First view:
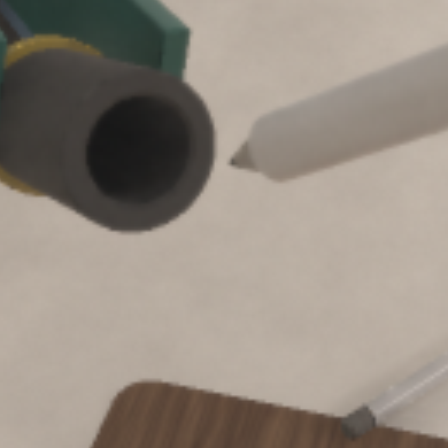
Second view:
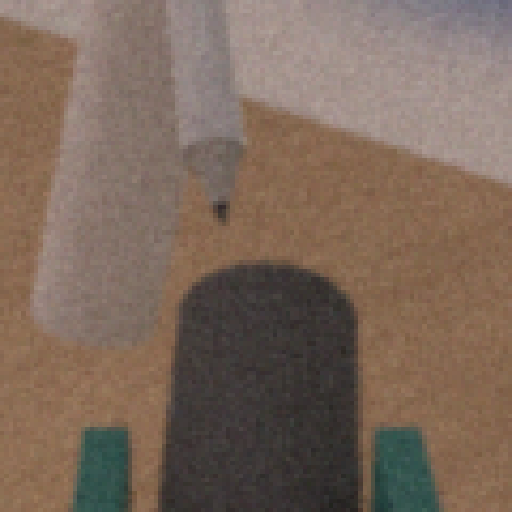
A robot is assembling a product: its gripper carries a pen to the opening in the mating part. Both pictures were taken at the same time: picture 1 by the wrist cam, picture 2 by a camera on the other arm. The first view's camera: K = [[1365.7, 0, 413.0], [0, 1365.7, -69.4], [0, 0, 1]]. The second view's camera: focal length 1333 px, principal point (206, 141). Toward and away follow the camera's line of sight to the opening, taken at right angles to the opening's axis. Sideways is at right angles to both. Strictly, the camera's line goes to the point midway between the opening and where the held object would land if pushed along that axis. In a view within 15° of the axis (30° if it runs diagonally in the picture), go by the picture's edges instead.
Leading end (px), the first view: (232, 162)
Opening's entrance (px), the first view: (140, 150)
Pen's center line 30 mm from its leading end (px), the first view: (394, 105)
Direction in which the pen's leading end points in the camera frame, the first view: [-0.62, 0.31, 0.72]
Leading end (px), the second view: (222, 223)
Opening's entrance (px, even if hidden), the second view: (267, 320)
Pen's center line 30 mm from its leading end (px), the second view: (197, 14)
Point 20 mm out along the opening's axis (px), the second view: (272, 191)
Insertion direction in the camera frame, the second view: [-0.07, 0.67, -0.74]
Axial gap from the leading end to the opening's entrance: 14.2 mm
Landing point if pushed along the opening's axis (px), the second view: (215, 317)
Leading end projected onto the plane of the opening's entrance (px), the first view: (185, 146)

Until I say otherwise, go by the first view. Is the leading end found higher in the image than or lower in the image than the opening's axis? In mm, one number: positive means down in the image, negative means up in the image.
-2.3

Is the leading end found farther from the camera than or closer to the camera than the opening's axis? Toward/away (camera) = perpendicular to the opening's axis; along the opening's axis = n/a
Farther

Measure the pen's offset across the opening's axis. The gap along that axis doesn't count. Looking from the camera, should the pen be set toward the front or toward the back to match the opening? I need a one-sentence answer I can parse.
It should be set toward the front.

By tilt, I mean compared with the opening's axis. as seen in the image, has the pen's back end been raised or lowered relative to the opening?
it's been raised.

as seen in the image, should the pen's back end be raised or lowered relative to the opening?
it should be lowered.

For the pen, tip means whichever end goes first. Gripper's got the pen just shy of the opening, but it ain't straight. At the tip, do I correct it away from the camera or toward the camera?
Away

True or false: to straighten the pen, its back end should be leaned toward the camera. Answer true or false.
true
